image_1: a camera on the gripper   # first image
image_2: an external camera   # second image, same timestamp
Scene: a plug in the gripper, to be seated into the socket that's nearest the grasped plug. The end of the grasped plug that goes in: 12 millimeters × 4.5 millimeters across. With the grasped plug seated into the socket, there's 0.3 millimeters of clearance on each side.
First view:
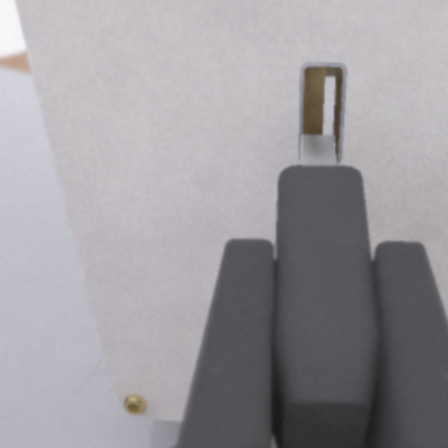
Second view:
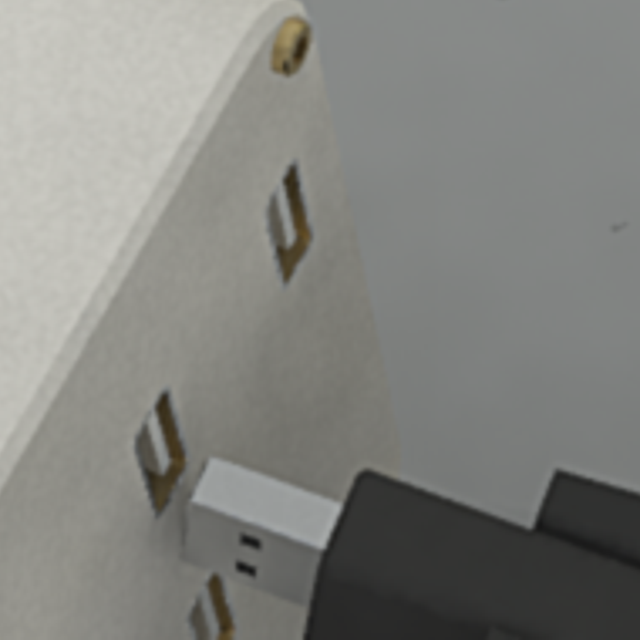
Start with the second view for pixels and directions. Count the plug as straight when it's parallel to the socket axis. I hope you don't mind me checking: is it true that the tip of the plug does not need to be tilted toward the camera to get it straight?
Yes
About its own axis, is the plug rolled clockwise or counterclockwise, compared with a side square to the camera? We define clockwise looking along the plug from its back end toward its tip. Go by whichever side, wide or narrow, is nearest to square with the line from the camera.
Clockwise
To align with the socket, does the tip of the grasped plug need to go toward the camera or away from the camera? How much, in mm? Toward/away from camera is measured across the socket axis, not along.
Toward, 6 mm
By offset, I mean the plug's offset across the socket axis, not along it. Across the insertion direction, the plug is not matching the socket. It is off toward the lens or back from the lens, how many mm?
Back from the lens, 6 mm.
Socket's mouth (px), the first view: (321, 116)
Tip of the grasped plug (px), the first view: (315, 172)
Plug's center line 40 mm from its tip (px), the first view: (321, 406)
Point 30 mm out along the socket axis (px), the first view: (307, 213)
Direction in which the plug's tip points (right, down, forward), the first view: [0.03, -0.77, 0.64]
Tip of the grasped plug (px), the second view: (194, 508)
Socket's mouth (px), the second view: (161, 452)
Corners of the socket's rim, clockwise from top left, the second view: (165, 387), (186, 463), (158, 514), (135, 439)
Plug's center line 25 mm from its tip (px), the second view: (478, 613)
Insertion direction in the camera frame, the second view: [-0.93, -0.29, 0.21]
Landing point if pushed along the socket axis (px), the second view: (171, 499)
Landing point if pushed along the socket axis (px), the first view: (316, 166)
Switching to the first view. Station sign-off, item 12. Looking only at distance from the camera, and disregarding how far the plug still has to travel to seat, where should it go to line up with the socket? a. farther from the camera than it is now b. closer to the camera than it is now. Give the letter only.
b
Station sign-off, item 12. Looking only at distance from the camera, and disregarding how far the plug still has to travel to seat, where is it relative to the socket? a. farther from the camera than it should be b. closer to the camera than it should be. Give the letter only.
a
